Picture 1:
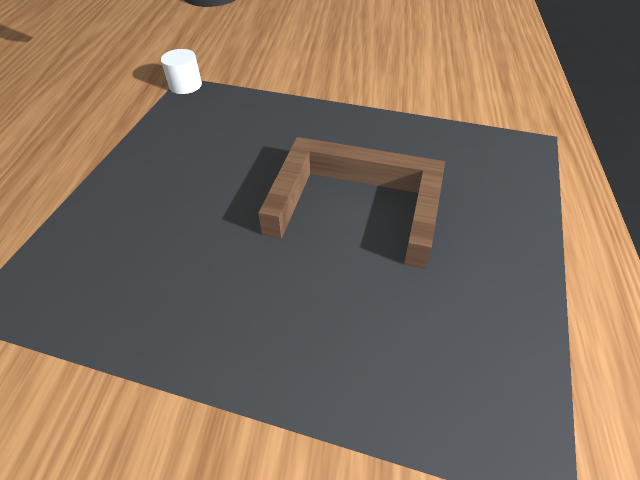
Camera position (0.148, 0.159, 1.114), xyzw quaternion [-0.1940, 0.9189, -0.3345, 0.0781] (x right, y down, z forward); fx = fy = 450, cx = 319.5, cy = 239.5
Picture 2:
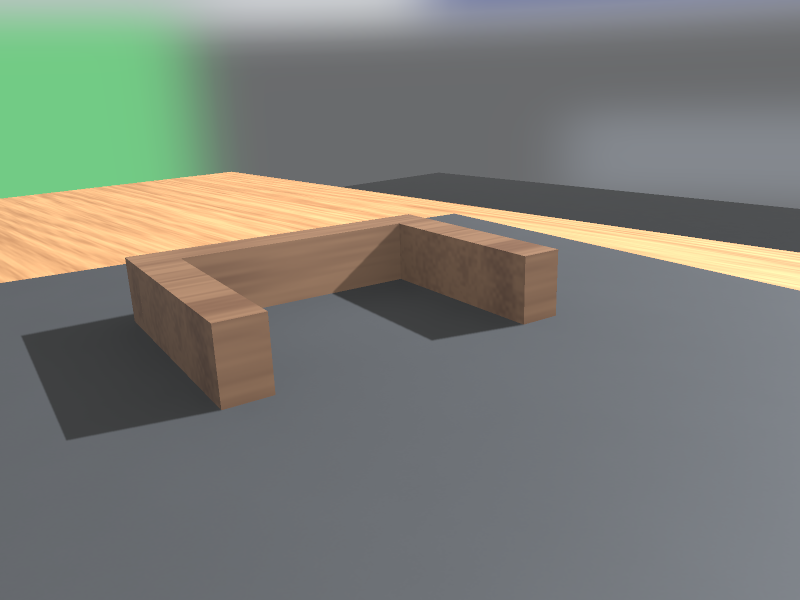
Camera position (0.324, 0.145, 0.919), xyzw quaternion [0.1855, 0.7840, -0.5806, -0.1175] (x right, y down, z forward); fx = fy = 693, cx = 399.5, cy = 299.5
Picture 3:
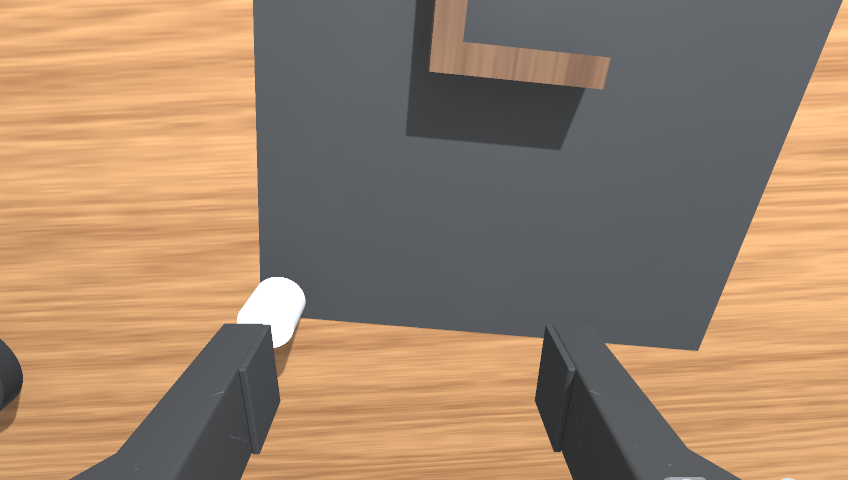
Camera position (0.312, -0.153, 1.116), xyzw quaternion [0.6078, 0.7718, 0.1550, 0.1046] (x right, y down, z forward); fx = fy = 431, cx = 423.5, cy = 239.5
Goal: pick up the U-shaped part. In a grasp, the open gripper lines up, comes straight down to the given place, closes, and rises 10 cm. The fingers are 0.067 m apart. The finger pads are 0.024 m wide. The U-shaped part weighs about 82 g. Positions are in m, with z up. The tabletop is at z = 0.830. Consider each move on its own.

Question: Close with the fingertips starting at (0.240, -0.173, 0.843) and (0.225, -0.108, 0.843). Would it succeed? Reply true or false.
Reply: true

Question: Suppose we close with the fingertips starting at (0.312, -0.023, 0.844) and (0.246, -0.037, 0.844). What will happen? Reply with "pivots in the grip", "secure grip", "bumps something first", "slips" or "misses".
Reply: misses

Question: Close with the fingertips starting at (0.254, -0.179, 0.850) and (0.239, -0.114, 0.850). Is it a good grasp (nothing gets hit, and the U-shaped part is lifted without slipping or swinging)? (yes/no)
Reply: yes

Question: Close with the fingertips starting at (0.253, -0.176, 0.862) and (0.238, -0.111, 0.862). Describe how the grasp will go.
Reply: The fingers miss it, and close on air.

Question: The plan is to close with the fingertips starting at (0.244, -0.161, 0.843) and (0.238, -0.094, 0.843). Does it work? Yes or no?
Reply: Yes

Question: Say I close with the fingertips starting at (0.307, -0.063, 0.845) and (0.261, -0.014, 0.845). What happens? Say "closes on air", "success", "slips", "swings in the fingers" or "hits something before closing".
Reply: hits something before closing

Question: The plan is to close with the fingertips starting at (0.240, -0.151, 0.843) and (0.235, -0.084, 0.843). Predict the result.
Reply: A finger hits the U-shaped part on the way in.

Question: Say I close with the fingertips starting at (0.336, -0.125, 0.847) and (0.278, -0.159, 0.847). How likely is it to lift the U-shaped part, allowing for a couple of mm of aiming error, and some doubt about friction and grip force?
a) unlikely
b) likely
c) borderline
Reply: a

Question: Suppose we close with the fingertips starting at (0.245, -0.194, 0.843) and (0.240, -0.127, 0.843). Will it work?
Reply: Yes.

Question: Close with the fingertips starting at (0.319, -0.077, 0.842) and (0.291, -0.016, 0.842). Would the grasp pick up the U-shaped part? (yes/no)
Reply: no
